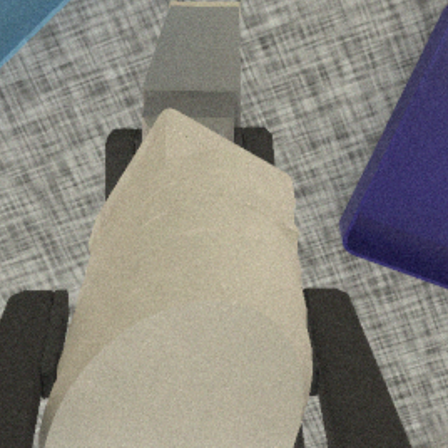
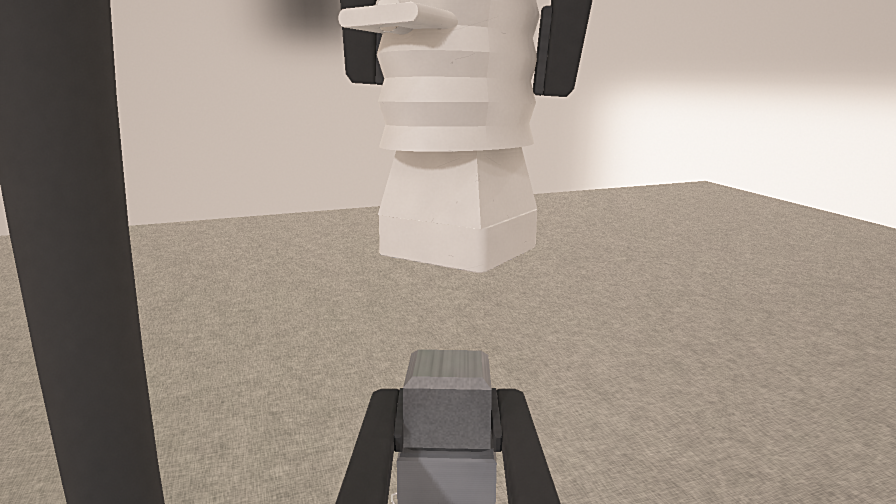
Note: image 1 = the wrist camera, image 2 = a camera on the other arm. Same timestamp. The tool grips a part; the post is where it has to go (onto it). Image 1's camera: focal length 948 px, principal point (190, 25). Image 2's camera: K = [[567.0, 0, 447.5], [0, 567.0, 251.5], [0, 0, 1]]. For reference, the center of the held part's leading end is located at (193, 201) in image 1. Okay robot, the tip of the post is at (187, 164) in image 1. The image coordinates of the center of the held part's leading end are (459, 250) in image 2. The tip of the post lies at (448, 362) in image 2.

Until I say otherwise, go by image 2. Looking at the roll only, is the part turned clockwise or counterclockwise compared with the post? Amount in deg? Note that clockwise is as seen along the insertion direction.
clockwise, 31°
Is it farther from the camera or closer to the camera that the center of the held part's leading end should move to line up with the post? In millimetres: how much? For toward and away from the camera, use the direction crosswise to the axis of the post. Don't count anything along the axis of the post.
closer, 3.2 mm
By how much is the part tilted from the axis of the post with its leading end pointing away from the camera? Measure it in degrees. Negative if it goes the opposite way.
+2
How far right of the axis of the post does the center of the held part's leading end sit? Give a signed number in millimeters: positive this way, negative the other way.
+2.5
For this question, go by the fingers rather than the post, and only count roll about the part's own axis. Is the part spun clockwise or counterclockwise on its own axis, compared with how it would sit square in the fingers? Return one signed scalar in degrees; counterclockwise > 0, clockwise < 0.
-31
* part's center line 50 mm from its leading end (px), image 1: (177, 360)
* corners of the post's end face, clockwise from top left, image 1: (150, 128), (225, 129), (224, 200), (150, 198)
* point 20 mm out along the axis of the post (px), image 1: (182, 201)
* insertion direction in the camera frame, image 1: [0.05, -0.22, 0.97]
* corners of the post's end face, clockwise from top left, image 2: (418, 349), (480, 350), (482, 377), (412, 376)
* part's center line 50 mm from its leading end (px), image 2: (461, 26)
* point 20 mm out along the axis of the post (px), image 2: (449, 283)
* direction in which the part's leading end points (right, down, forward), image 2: [0.00, 0.97, 0.25]
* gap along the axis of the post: 27.2 mm
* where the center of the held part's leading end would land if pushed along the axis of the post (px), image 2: (458, 357)
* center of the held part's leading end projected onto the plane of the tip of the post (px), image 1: (198, 150)
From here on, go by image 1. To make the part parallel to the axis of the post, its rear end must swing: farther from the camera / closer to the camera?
closer
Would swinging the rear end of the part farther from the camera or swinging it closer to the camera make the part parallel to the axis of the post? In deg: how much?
closer, 2°
